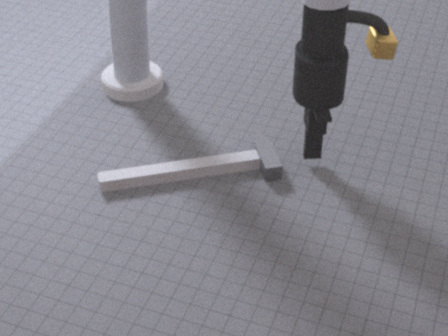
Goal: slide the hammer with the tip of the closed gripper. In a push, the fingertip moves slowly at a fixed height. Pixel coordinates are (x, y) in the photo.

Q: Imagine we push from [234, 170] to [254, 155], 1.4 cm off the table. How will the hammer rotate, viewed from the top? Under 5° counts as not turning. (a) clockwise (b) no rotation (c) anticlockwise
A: a
